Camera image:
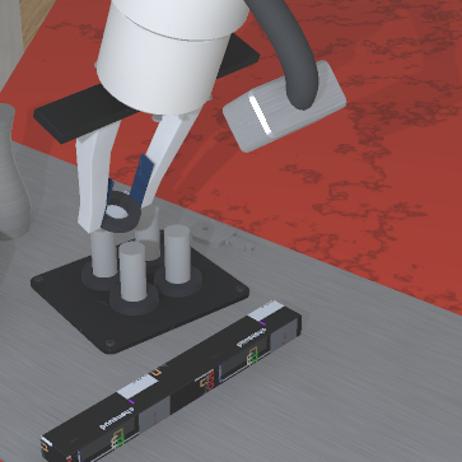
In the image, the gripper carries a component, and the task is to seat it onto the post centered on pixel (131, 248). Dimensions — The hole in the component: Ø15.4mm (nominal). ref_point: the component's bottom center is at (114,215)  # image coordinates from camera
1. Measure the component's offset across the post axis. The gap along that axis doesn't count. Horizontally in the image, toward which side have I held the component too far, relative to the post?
The left.
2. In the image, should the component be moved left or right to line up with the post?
Right
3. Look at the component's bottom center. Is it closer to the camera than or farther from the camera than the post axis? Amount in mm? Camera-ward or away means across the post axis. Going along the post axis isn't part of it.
farther, 9 mm
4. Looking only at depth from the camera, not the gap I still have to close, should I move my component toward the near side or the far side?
Toward the near side.
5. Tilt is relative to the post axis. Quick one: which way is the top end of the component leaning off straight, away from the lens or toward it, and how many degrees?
Toward the lens, 16°
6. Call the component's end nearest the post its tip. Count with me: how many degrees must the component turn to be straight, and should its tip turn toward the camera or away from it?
16 degrees, toward the camera.
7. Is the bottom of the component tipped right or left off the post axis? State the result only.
left
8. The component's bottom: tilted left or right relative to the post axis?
left
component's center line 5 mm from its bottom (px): (116,208)
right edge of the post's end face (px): (144,247)
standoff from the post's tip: 17 mm
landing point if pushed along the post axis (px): (116,240)
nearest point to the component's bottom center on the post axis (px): (130,222)
